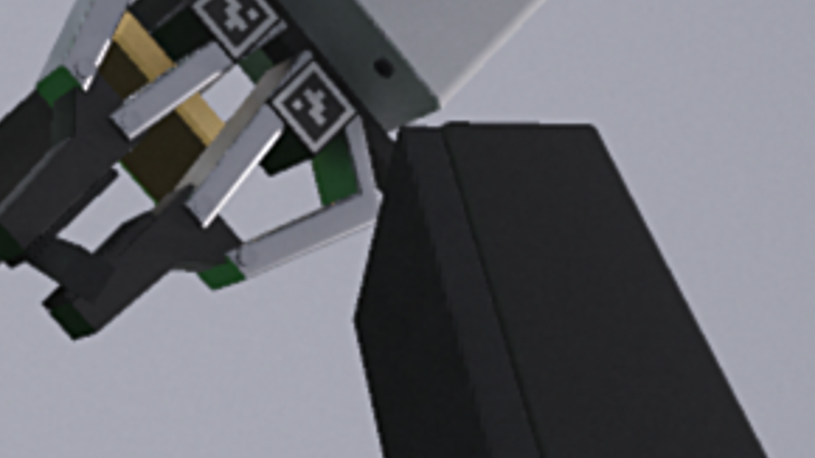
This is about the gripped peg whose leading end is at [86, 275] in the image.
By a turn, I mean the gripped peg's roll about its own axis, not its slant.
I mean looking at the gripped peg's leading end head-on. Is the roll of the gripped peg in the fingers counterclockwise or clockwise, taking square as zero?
counterclockwise
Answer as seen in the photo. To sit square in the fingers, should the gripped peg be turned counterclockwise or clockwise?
clockwise
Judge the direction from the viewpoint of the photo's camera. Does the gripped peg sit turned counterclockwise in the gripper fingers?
yes
